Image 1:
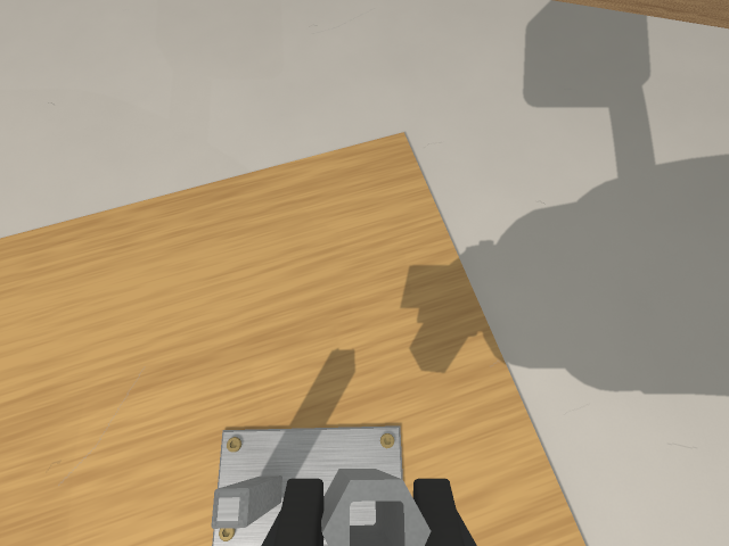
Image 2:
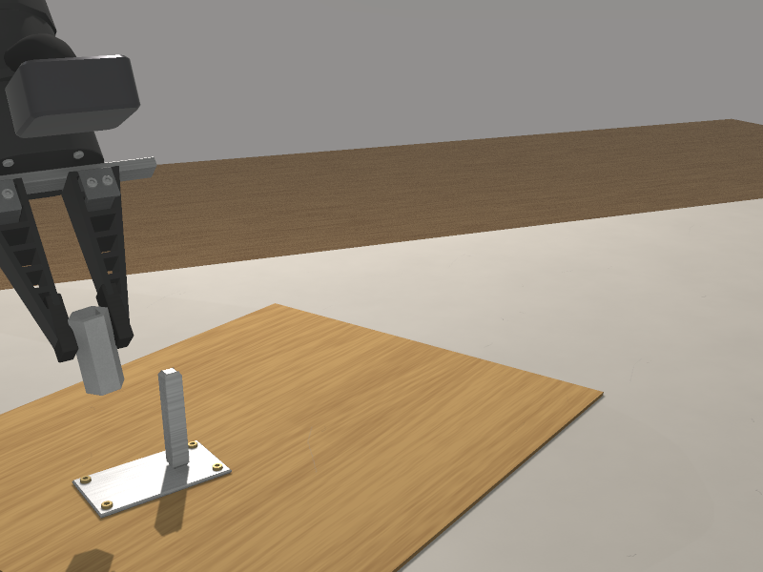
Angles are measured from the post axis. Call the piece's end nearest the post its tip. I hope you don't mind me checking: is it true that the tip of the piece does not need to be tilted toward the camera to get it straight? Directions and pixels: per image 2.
No
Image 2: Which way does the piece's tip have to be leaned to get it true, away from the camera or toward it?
Toward
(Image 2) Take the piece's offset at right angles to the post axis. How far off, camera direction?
12.2 mm too close to the camera.
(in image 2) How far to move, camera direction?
12.2 mm away from the camera.
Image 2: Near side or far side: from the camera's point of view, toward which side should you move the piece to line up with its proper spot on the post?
Far side
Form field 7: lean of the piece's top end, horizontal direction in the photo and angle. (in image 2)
Left, 6°
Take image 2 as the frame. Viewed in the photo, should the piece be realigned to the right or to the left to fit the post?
Right
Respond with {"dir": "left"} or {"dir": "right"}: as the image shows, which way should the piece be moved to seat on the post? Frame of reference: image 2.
{"dir": "right"}
